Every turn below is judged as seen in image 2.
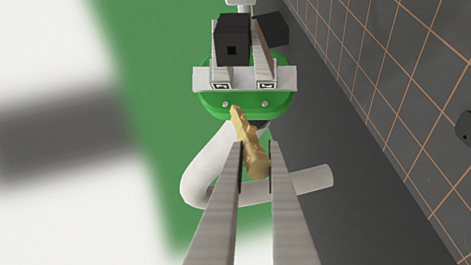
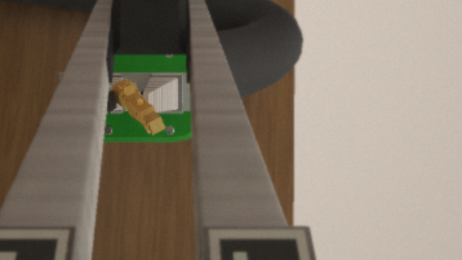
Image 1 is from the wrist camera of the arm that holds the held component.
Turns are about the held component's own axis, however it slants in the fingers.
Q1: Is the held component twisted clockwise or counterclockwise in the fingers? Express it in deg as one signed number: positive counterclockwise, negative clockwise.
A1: +23.4
